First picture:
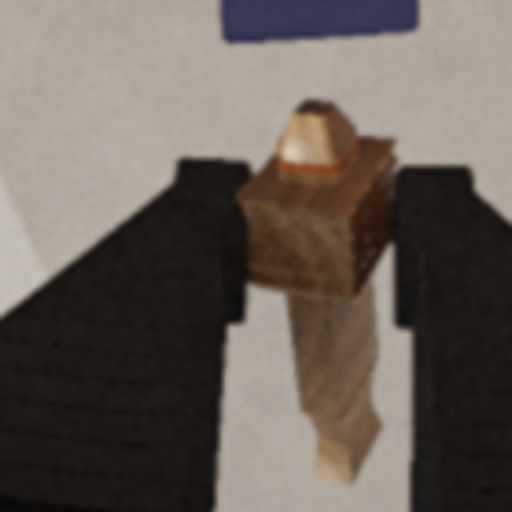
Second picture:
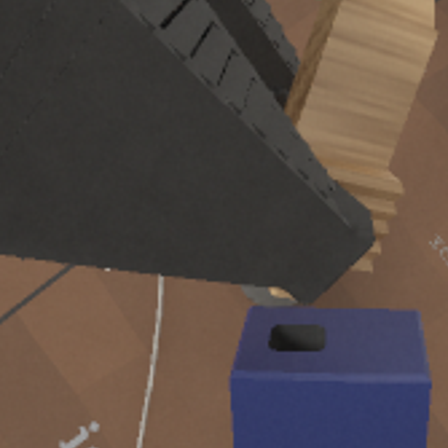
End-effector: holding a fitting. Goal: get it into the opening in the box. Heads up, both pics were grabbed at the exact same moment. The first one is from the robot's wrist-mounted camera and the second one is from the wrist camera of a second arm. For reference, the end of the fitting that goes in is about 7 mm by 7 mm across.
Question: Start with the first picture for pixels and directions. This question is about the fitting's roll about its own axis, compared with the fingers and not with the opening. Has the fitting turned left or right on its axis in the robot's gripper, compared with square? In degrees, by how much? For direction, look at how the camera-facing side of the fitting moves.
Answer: 20 degrees left
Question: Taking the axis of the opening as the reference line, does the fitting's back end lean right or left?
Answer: right
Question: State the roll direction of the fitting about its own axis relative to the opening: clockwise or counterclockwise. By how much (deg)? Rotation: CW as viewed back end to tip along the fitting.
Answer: 26 degrees counterclockwise
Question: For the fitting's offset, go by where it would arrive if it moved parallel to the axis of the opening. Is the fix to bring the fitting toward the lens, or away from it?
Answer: Away from the lens, 2 mm.
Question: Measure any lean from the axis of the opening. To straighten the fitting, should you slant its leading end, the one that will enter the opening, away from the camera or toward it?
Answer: away
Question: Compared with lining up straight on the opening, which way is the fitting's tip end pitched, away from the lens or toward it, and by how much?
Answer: Toward the lens, 19°
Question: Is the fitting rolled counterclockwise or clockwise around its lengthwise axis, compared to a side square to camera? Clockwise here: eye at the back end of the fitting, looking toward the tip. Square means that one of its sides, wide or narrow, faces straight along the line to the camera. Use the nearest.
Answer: counterclockwise
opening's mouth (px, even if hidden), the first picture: (317, 35)
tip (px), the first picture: (314, 107)
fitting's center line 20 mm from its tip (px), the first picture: (329, 266)
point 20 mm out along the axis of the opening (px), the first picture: (329, 222)
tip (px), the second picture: (281, 291)
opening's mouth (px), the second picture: (297, 337)
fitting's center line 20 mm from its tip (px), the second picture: (333, 146)
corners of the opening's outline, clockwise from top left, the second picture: (272, 323), (326, 325), (324, 352), (266, 350)
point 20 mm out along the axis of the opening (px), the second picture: (296, 194)
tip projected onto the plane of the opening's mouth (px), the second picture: (282, 340)
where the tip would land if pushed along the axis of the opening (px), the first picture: (309, 37)
